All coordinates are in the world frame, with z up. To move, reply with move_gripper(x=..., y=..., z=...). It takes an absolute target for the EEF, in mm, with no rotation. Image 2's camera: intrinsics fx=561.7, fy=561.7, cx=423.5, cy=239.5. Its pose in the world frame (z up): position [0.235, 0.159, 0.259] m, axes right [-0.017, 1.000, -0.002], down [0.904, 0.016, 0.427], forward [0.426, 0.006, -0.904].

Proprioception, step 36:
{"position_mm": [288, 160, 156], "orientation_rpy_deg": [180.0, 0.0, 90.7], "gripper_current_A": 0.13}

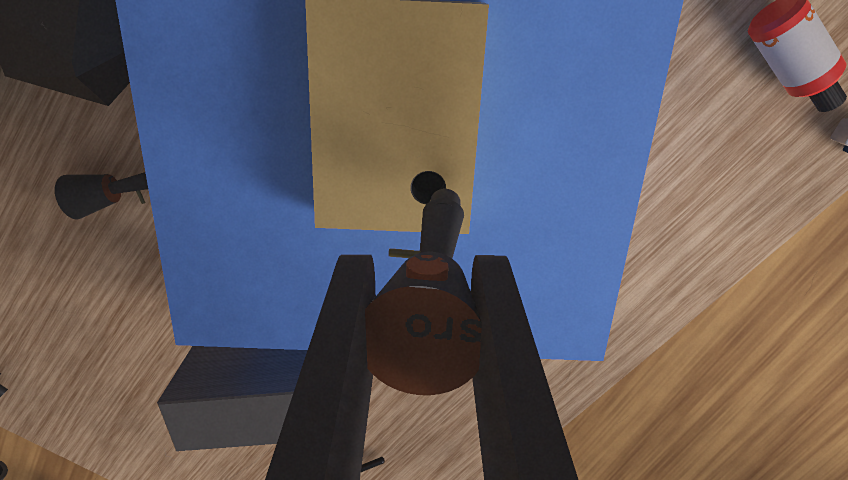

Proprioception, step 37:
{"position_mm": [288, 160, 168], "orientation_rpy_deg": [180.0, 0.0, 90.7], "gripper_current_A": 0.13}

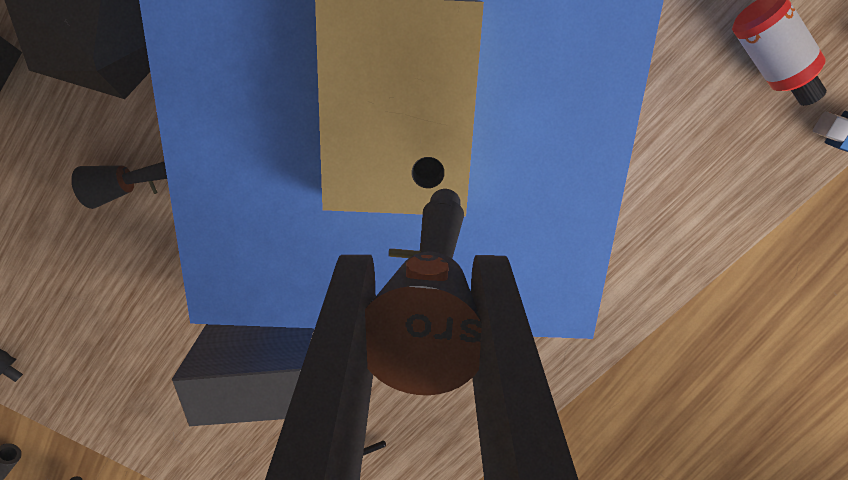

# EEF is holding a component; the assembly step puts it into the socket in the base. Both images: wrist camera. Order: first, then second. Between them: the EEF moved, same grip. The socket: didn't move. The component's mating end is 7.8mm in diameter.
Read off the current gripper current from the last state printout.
0.13 A
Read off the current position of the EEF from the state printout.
[288, 160, 168]
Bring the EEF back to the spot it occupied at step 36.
move_gripper(x=288, y=160, z=156)
